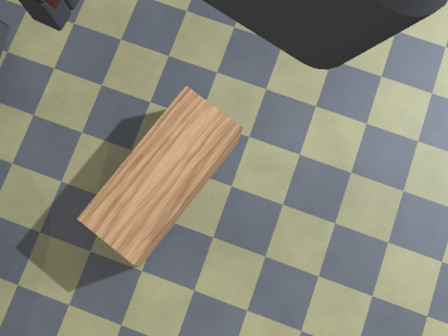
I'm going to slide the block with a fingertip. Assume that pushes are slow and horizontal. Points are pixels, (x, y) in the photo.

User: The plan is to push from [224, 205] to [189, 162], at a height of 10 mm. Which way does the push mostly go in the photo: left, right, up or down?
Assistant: up

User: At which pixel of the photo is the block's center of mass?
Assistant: [163, 177]

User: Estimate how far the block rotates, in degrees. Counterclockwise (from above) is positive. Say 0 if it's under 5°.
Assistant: 27
